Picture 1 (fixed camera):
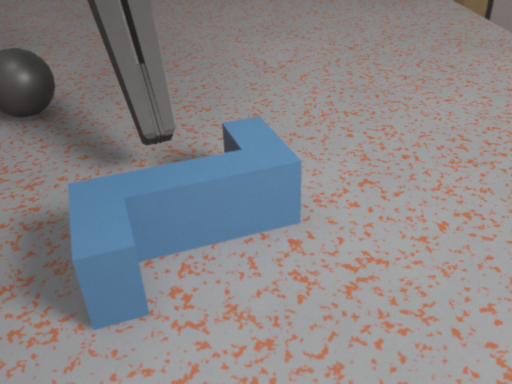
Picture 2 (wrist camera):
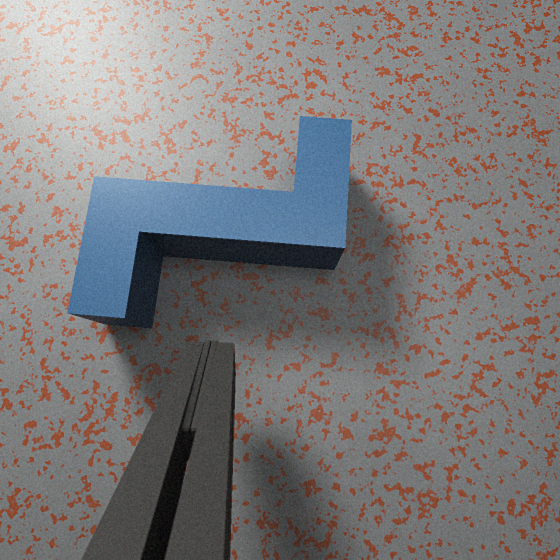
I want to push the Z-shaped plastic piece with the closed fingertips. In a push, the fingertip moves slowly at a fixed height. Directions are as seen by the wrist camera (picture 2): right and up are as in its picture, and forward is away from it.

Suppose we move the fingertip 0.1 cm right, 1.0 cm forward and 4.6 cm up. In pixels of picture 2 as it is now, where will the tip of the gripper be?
(220, 208)

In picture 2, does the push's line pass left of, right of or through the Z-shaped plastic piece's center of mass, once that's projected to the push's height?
Through it

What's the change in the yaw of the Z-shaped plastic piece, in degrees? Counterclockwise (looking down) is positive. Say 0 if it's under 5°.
0

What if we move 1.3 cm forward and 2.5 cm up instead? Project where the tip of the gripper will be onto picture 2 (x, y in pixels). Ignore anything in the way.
(218, 273)

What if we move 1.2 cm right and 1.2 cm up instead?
(253, 313)

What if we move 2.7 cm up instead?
(213, 265)
